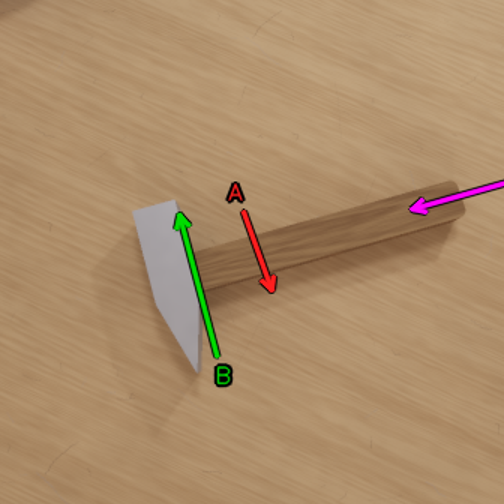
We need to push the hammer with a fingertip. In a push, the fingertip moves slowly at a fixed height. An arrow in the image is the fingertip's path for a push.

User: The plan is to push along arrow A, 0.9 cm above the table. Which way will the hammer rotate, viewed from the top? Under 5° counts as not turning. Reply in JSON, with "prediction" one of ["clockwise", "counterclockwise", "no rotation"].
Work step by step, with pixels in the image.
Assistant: The push goes from [243, 212] to [271, 290].
In the image, it goes mostly down.
The center of mass is at [189, 269].
The push's line passes right of the center of mass.
Pushing down, right of the center of mass, turns it clockwise.
Answer: {"prediction": "clockwise"}
